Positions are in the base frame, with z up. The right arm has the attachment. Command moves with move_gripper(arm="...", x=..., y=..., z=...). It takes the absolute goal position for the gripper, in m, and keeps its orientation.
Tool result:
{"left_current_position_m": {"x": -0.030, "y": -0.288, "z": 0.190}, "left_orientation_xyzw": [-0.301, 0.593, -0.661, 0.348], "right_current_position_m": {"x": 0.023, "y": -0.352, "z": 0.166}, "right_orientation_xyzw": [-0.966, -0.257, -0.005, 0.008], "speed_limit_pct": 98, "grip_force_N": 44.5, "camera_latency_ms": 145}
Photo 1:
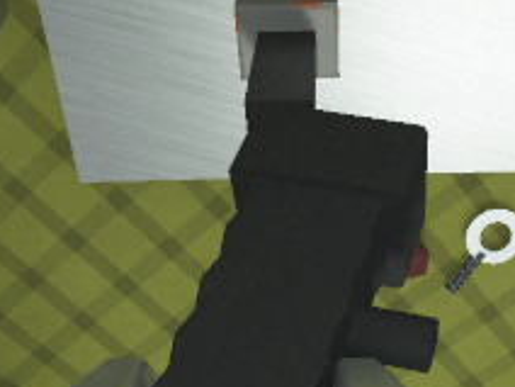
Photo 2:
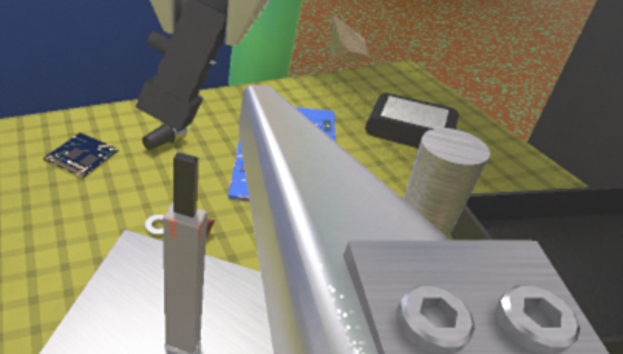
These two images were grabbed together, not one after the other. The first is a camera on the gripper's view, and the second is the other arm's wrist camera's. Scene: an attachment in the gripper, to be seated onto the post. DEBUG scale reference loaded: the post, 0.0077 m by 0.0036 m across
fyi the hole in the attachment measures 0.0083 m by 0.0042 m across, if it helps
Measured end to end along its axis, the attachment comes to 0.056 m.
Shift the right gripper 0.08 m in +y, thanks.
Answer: move_gripper(arm="right", x=0.023, y=-0.272, z=0.166)
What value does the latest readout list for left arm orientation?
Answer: [-0.301, 0.593, -0.661, 0.348]
